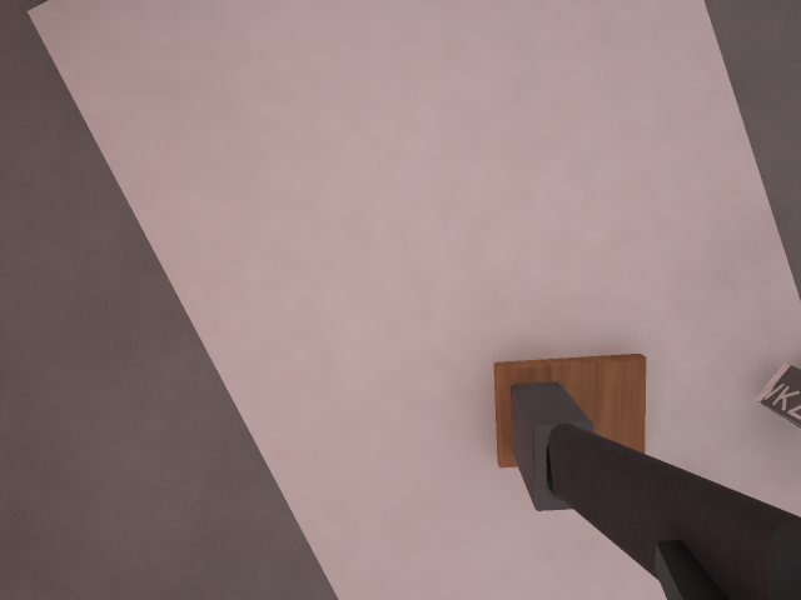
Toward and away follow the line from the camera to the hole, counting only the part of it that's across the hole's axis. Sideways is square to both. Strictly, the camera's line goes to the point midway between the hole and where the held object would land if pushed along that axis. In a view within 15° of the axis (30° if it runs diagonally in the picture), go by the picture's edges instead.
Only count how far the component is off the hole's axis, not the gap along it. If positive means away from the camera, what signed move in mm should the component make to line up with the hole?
+14.4 mm

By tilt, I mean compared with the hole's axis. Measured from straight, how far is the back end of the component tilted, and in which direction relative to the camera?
12.1°, toward the camera

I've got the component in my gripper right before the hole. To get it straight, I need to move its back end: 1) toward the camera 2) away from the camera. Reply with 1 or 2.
2

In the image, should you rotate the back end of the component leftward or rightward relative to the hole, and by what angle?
Leftward, 11.5°

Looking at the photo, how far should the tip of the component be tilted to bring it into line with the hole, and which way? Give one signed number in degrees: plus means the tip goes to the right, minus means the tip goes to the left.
11.5°
